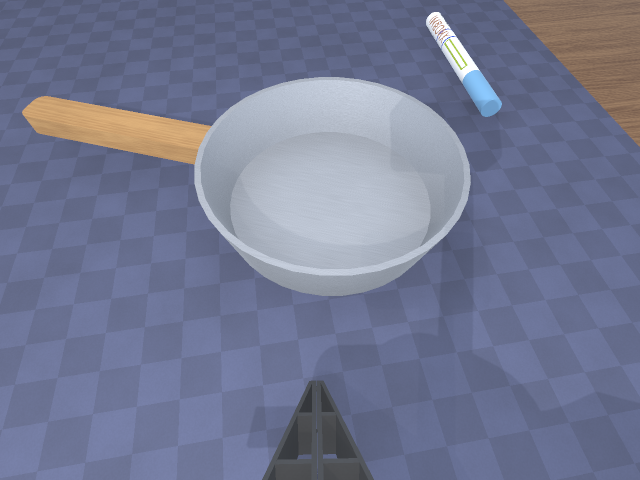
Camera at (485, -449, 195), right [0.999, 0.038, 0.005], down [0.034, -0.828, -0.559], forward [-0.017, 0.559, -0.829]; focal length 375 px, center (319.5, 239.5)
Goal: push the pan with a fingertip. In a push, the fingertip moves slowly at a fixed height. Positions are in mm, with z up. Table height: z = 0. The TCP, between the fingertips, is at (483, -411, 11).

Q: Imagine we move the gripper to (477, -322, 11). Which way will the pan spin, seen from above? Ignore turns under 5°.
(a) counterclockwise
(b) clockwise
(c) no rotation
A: c

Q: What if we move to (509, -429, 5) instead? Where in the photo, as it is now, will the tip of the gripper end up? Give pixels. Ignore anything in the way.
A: (372, 441)

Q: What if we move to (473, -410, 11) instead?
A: (295, 389)
